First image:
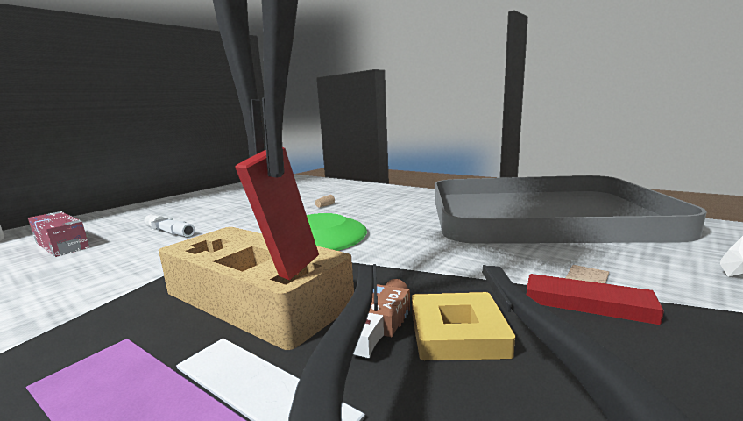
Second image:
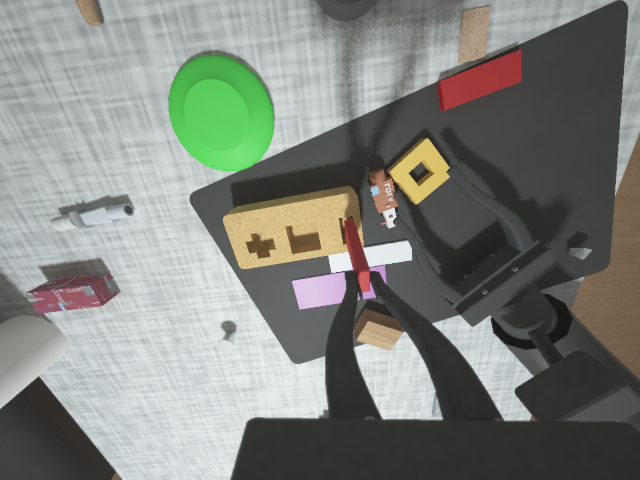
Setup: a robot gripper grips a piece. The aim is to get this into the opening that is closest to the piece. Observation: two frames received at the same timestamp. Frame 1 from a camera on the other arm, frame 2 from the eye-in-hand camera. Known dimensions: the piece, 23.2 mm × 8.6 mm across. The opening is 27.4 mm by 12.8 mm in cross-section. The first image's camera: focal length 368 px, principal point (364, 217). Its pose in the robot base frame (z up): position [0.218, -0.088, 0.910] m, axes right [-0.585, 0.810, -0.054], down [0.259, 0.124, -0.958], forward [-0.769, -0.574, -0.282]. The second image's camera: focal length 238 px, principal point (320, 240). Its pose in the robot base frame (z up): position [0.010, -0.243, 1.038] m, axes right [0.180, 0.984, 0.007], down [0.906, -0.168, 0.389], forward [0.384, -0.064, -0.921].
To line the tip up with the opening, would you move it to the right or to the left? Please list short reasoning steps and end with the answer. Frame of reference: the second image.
Tip at (349, 229), opening at (347, 230)
Gap along the axis ≈ 3.1 mm
Pushed straight in, it lands at (348, 228)
Its miss has a component of 1.7 px to the right
Scale that way ≈ 1.07 px/mm
Offset = 1.7 / 1.07 = 1.6 mm
So: Left
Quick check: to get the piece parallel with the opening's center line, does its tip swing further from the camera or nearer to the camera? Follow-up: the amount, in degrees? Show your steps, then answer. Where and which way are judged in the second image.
If it were straight, the piece would be seen about 22° from end-on
It's seen about 37° from end-on
Its back end leans 37 - 22 = 15° further from the camera, so its tip points nearer to the camera
So: Further, 15°
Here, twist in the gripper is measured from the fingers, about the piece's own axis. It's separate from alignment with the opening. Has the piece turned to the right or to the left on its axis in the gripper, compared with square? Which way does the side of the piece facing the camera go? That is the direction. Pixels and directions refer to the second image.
Left
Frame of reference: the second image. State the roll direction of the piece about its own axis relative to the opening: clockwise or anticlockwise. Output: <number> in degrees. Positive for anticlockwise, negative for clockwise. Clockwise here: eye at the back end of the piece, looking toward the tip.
-3
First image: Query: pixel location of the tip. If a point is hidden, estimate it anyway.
(300, 266)
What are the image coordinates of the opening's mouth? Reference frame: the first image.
(296, 272)
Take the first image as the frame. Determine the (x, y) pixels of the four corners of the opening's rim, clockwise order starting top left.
(269, 279), (305, 261), (322, 265), (285, 284)
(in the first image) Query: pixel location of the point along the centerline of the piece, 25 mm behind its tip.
(286, 227)
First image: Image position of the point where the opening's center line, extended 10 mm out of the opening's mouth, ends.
(294, 255)
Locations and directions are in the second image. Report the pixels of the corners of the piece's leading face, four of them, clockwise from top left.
(344, 220), (352, 219), (353, 238), (346, 239)
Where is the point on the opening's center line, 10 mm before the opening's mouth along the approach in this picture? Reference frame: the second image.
(348, 234)
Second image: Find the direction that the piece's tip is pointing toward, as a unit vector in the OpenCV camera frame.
[-0.07, -0.62, 0.78]
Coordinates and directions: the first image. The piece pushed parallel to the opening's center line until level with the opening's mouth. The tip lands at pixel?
(300, 271)
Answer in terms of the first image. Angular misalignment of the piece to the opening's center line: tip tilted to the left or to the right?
Right
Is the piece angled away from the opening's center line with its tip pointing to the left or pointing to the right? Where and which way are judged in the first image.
Right
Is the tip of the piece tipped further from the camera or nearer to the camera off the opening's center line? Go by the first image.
Further
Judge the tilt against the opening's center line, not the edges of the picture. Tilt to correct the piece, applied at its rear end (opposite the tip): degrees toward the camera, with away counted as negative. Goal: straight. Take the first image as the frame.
-11°
